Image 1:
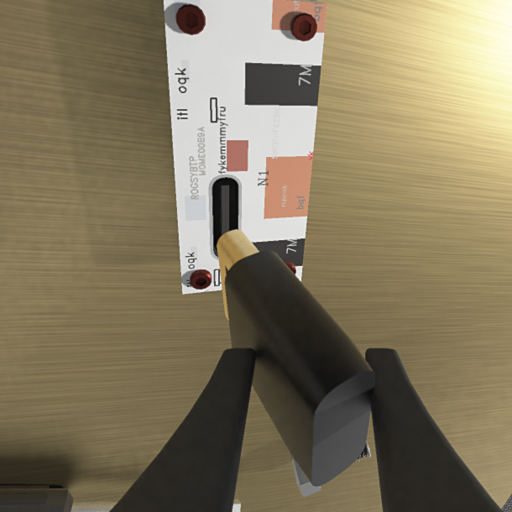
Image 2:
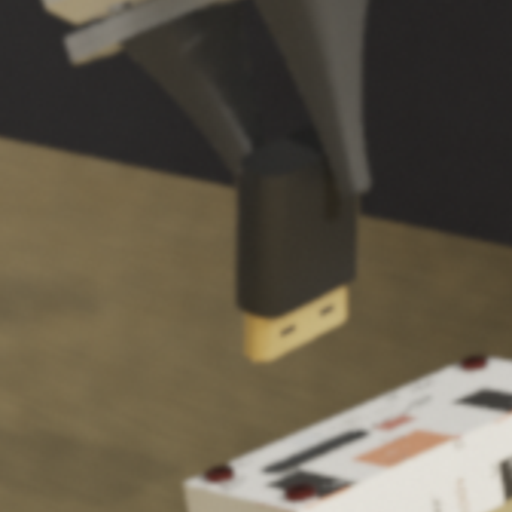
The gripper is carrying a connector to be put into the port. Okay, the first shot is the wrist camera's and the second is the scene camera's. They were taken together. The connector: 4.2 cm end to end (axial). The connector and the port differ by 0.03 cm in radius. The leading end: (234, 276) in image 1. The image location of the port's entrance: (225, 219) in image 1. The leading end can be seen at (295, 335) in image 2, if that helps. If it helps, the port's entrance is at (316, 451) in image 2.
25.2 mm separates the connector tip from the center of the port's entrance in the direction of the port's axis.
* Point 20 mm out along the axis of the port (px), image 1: (232, 262)
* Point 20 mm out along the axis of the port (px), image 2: (299, 359)
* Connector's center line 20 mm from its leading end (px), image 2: (297, 249)
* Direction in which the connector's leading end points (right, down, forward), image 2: [-0.01, 0.86, 0.50]
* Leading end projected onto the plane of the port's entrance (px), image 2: (316, 451)
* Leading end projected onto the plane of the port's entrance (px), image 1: (225, 219)
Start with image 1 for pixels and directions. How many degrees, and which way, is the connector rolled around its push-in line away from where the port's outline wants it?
5.1° counterclockwise.
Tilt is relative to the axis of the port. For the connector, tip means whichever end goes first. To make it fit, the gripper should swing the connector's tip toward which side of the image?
Right
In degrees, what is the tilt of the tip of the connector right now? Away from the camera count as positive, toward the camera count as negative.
-3.7°
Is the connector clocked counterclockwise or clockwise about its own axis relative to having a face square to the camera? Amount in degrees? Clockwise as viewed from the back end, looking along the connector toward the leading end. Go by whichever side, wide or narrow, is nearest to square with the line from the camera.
20.8 deg clockwise
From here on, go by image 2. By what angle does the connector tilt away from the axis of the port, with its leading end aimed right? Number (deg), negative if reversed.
-9.8
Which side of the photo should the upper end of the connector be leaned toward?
The left.
